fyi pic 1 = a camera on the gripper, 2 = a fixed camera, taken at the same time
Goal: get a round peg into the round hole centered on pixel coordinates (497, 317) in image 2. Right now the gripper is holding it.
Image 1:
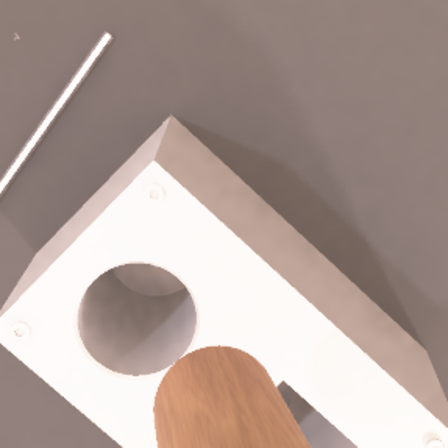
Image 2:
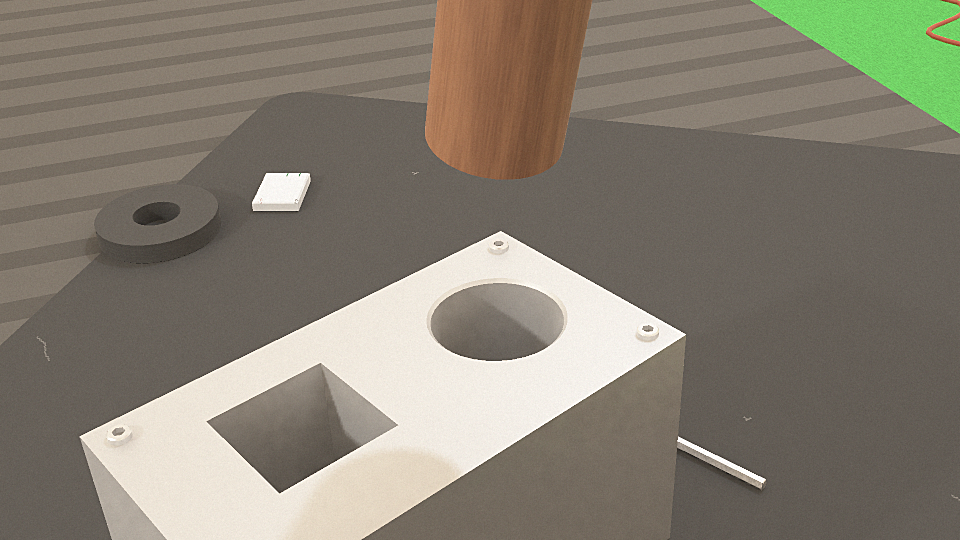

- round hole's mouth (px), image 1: (136, 321)
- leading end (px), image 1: (215, 407)
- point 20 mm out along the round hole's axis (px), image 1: (127, 355)
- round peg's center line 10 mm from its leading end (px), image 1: (221, 423)
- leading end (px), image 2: (494, 137)
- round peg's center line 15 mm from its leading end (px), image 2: (505, 60)
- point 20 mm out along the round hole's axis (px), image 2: (494, 236)
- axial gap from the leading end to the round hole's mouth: 52 mm
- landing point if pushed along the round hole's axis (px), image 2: (502, 378)
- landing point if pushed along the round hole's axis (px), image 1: (222, 308)
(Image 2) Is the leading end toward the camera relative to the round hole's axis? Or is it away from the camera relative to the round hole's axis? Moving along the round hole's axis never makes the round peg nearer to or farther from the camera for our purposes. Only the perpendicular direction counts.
toward
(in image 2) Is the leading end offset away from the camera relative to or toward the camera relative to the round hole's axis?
toward
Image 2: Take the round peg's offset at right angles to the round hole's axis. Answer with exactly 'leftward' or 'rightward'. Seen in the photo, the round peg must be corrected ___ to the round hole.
leftward
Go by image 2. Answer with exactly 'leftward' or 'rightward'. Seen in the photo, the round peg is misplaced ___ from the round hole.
rightward
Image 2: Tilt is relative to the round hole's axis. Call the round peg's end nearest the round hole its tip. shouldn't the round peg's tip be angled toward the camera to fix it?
yes
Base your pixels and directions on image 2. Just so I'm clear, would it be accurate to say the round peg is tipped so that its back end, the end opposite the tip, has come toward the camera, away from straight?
Yes
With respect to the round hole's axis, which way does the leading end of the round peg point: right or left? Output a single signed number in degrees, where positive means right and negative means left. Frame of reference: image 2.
-9
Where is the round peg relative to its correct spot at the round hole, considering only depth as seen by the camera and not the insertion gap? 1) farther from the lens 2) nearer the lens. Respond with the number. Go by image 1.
2
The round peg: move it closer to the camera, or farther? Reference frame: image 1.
Farther
